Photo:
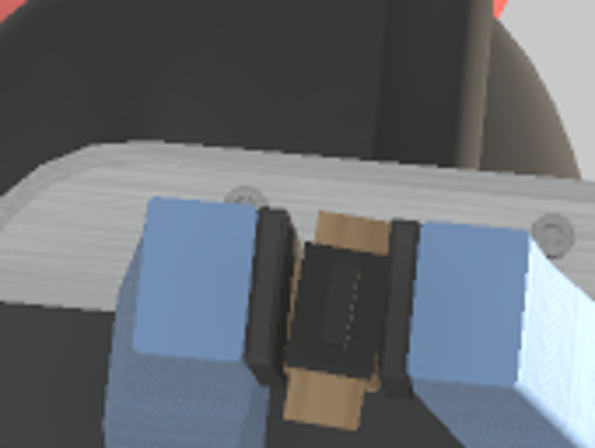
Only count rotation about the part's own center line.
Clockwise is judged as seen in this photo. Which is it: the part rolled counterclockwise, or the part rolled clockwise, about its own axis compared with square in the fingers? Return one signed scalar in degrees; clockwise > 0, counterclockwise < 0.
4
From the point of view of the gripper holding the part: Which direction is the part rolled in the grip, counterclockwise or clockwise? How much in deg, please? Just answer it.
4° counterclockwise
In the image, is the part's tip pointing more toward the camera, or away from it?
Toward
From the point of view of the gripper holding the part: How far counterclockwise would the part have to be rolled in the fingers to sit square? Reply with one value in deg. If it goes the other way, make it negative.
-4
